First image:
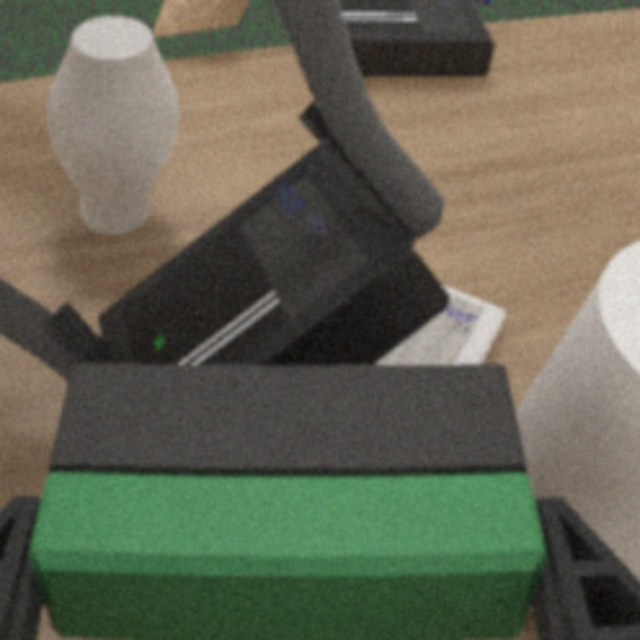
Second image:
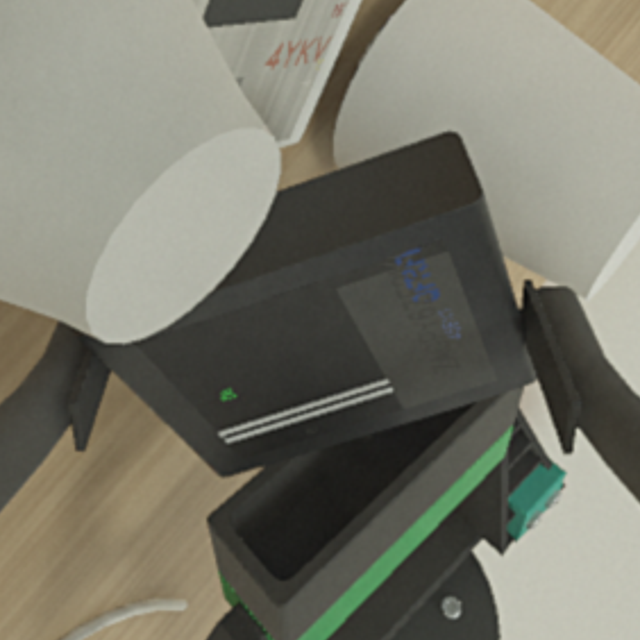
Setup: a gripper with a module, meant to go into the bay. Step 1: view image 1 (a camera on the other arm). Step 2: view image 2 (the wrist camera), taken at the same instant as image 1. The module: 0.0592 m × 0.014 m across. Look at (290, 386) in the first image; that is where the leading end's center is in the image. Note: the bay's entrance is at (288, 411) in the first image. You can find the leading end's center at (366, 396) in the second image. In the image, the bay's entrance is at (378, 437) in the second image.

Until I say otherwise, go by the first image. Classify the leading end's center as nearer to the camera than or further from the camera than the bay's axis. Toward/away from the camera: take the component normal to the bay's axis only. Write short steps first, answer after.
The first image: leading end at (290, 386), bay at (288, 411)
The second image: leading end at (366, 396), bay at (378, 437)
Let g be the gap along the axis, d the offset away from the first image's camera, and s the offset to the right in the first image
s ≈ 0.3 mm
In the first image it looks 4.1 mm out along the axis: 0.71 g - 0.7 d = 4.1
In the second image it looks 6.6 mm out along the axis: 0.47 g + 0.56 d + 0.69 s = 6.6
Solving: g = 9.3 mm, d = 3.6 mm
Answer: further
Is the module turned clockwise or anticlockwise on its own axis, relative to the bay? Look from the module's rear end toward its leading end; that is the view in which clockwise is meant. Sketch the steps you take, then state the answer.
Across its leading end, its midline runs from (150, 489) to (435, 275)
Matched to the bay, that would run from (109, 414) to (458, 356)
So it's rolled about 34° clockwise
Answer: clockwise
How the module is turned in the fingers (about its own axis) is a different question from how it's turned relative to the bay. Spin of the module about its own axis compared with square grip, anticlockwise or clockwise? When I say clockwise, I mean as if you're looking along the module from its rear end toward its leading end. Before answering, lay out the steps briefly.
Across its leading end, its midline runs from (150, 489) to (435, 275)
Square in the fingers, that would run from (170, 503) to (417, 257)
So it's rolled about 10° anticlockwise
Answer: anticlockwise
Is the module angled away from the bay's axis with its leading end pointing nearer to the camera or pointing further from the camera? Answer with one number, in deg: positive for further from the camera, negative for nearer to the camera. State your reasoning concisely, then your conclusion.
Leading end at (290, 386)
50 mm back along its center line: (226, 254)
If it were straight, that would be at (291, 212)
The difference has a component of 35.3 px further from the camera
At about 4.01 px/mm, that's 35.3 / 4.01 = 8.8 mm
Its rear end leans asin(8.8 / 50) = 10° that way, so its leading end points nearer to the camera
Answer: -10
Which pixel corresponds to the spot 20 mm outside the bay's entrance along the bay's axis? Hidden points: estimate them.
(289, 327)
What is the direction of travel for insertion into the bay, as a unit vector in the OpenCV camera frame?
[-0.01, 0.55, -0.84]
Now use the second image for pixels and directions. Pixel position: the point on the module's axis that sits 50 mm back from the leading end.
(266, 234)
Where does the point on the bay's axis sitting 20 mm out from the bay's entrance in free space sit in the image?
(383, 379)
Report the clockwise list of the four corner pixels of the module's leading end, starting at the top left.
(211, 410), (515, 313), (542, 381), (216, 481)
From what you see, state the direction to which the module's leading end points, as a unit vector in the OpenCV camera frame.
[0.34, 0.65, 0.68]
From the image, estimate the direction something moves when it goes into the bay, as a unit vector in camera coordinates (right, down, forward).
[0.03, 0.72, 0.69]
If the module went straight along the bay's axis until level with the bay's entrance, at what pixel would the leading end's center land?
(365, 423)
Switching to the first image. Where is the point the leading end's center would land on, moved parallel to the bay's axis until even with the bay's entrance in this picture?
(290, 427)
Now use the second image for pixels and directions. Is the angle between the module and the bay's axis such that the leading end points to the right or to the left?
right
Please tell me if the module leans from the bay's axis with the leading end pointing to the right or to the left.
right
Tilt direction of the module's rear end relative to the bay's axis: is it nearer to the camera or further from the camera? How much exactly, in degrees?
nearer, 5°
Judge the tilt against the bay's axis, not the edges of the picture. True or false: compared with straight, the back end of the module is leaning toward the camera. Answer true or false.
true
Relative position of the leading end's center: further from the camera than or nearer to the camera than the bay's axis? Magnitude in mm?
further, 2.5 mm
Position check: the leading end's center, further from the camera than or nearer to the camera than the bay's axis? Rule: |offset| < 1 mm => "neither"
further
